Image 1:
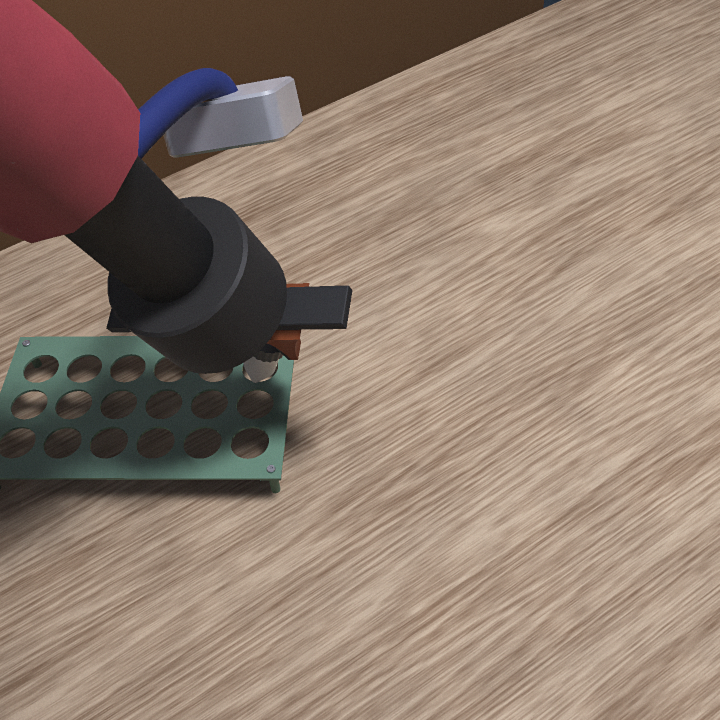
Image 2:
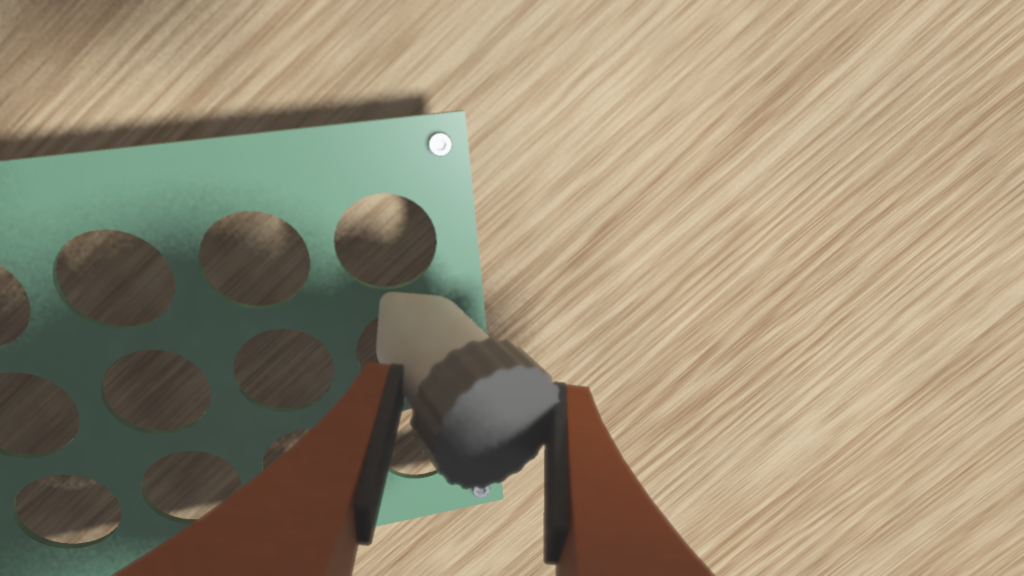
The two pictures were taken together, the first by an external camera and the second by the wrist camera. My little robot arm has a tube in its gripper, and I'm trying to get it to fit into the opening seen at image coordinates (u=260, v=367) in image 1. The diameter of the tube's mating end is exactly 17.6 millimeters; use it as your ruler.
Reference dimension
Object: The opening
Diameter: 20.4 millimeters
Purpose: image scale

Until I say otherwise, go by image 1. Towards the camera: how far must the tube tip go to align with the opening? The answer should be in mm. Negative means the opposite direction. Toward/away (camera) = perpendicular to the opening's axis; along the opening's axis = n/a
-11
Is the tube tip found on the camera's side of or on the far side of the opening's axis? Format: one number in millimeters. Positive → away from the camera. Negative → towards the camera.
-11
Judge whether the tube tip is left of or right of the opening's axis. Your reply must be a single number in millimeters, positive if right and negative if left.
-4
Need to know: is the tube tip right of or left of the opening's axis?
left
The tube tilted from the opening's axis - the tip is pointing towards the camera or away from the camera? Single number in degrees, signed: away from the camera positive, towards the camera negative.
+11
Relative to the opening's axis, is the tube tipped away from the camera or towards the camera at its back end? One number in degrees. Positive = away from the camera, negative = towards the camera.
-11
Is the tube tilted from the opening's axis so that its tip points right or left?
left
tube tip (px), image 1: (254, 379)
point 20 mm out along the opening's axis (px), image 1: (254, 344)
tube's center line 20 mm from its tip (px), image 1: (261, 360)
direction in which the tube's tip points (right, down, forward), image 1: [-0.26, 0.52, 0.81]
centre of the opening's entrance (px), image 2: (386, 242)
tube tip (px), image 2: (390, 301)
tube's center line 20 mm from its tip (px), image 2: (431, 349)
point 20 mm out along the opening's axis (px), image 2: (390, 281)
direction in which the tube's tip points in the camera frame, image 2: [-0.52, -0.41, 0.75]
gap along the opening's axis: 4 mm
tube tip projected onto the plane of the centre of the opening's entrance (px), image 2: (389, 294)
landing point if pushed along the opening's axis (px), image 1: (255, 383)
